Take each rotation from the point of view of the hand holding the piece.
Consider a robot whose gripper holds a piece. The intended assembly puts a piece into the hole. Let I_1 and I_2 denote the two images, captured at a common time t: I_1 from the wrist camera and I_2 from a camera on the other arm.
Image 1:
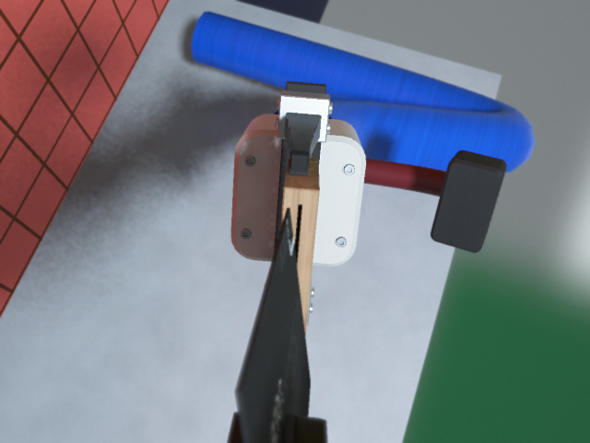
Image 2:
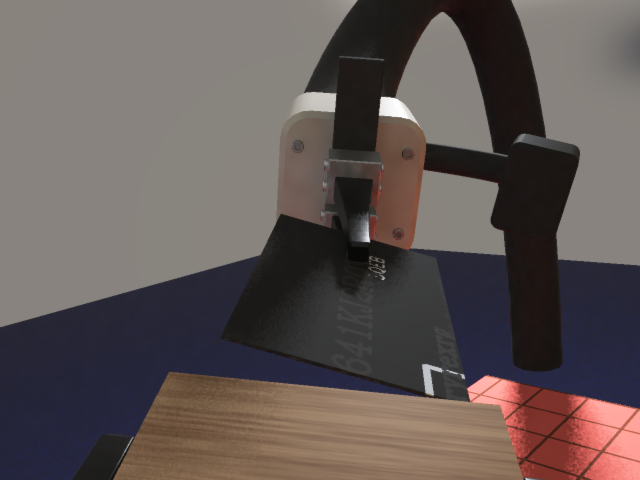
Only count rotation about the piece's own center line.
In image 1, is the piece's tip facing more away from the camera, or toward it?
Away

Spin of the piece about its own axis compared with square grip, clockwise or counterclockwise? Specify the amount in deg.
11 degrees counterclockwise
